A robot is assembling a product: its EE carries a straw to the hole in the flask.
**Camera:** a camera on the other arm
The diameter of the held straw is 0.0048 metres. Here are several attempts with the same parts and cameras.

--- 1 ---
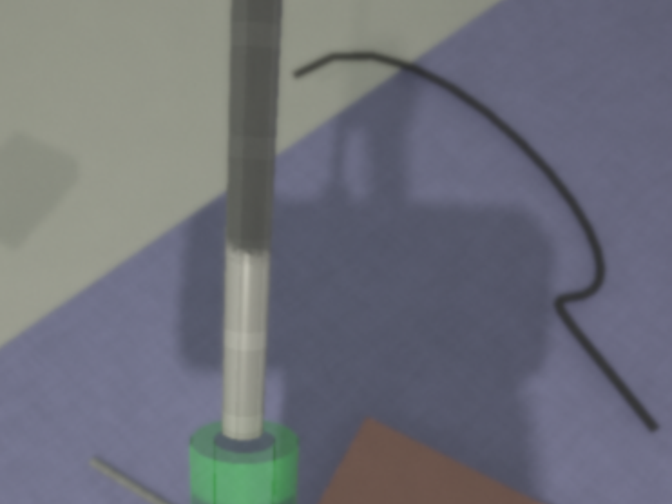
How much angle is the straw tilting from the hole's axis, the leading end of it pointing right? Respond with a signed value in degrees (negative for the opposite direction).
-1
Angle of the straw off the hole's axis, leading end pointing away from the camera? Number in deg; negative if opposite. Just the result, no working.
0
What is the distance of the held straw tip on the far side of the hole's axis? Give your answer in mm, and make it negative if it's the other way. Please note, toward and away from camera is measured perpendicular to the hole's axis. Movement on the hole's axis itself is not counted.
+1.9
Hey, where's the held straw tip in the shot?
[242, 430]
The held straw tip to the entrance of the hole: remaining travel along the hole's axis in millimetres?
0.2 mm

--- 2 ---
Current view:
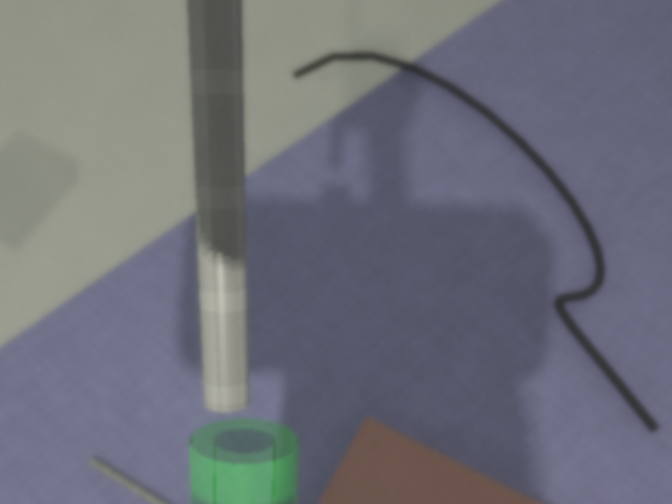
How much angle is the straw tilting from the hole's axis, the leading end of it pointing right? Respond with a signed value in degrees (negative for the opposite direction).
+2
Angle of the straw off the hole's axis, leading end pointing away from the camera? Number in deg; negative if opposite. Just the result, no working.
0
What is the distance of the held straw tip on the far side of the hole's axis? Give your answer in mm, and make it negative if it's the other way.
-3.0
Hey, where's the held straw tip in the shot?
[226, 403]
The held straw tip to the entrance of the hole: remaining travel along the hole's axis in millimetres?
5.6 mm

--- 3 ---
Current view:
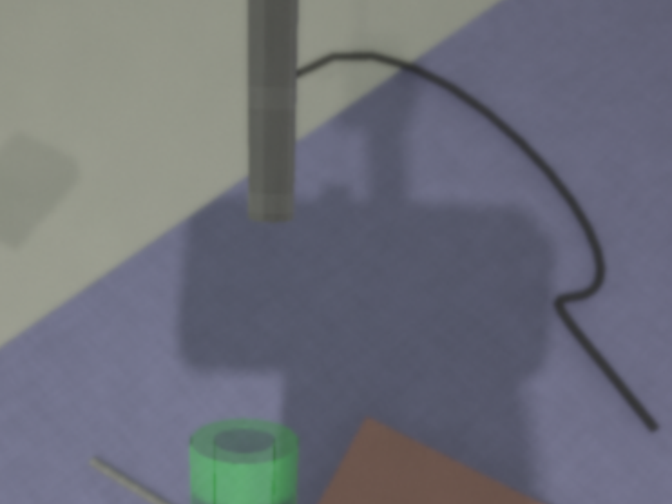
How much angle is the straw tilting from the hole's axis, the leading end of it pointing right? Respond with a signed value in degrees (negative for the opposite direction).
+1
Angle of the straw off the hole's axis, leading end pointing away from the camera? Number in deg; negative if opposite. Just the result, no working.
+3
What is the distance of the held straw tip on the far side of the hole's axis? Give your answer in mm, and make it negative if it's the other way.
+2.9
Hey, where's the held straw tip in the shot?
[271, 218]
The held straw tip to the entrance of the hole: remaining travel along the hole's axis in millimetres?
23.9 mm

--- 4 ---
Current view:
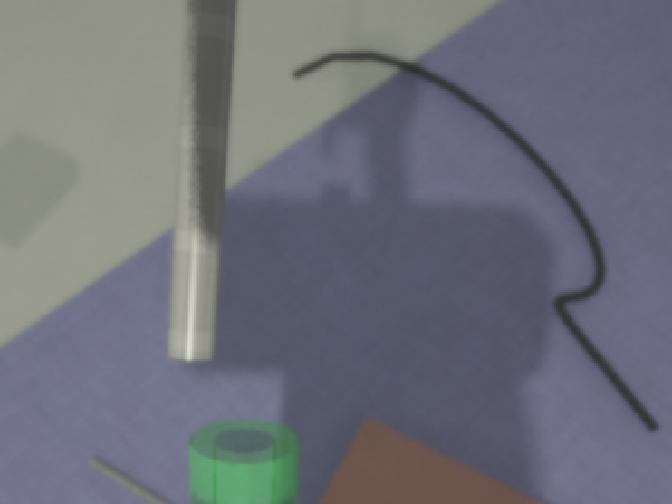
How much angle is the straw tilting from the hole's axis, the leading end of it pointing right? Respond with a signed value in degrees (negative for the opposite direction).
-4
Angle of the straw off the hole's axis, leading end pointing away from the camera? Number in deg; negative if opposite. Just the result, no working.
-10
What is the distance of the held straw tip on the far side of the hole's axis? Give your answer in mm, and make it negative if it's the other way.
-2.4
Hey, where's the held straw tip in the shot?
[191, 356]
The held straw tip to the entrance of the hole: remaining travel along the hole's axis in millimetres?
10.6 mm

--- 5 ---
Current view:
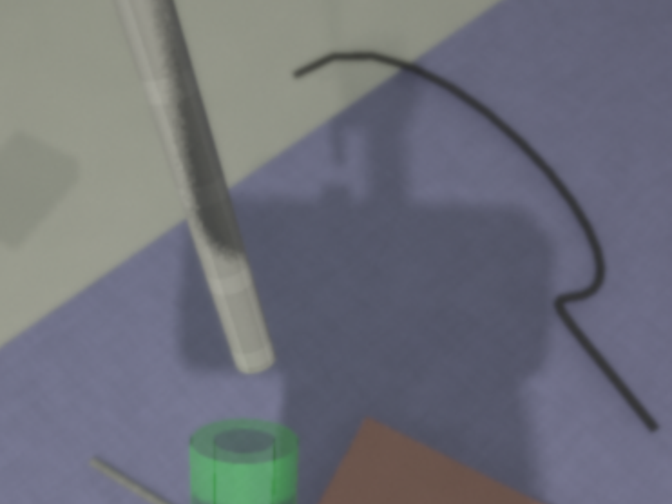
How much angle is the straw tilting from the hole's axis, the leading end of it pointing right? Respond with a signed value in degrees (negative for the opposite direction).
+15
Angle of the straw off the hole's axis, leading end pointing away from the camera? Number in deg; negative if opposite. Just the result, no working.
+18
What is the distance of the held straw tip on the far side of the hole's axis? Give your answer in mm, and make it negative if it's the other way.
+4.6
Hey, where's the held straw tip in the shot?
[255, 360]
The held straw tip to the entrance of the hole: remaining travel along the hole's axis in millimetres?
7.9 mm

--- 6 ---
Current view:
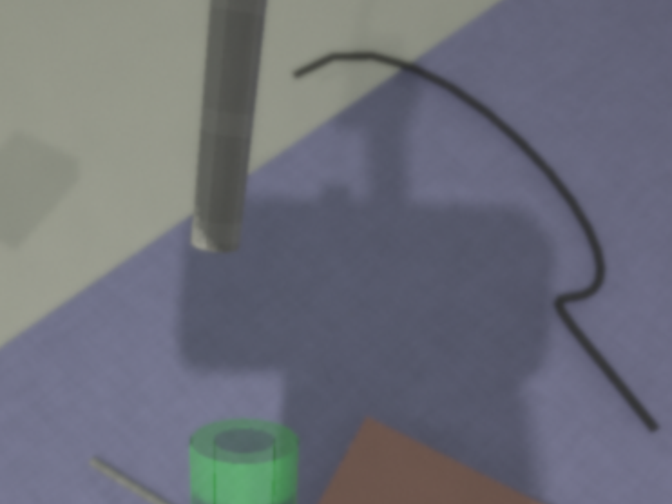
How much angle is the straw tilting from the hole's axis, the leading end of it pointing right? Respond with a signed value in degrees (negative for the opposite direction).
-6
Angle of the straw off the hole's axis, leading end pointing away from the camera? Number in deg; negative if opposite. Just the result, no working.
+7
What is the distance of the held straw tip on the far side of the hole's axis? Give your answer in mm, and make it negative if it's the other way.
-2.1
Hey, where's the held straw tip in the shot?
[215, 244]
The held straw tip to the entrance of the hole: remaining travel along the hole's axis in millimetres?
21.9 mm

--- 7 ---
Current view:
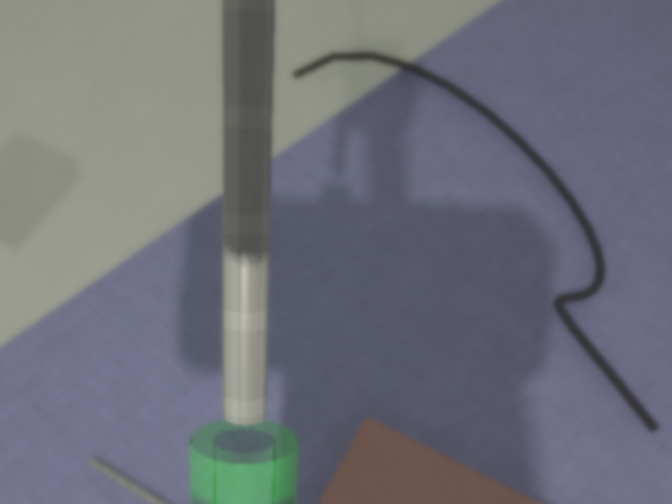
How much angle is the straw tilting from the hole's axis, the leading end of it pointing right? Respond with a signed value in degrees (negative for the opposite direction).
0
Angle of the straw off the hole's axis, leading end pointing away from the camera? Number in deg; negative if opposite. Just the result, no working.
0
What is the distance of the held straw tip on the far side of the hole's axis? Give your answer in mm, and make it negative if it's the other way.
0.0
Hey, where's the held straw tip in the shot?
[244, 416]
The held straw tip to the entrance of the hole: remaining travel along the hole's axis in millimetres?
2.9 mm

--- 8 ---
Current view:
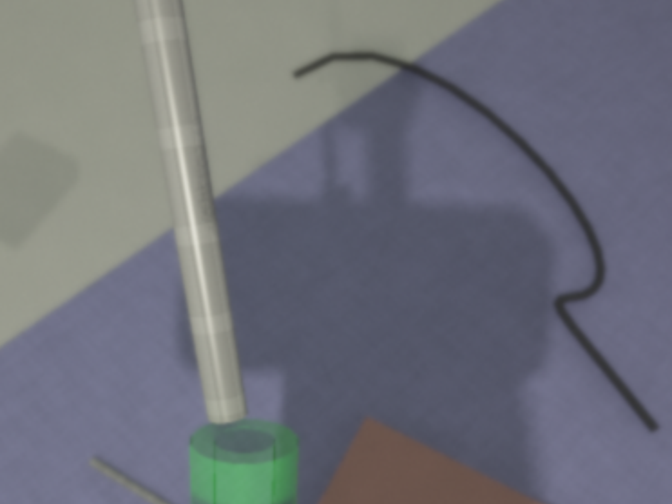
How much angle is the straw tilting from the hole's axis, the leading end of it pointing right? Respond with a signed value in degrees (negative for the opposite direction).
+9
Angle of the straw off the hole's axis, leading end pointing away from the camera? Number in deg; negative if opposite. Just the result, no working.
-3
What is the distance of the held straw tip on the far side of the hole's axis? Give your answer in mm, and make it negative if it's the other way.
+4.3
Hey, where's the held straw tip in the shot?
[227, 415]
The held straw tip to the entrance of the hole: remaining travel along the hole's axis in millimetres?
1.1 mm
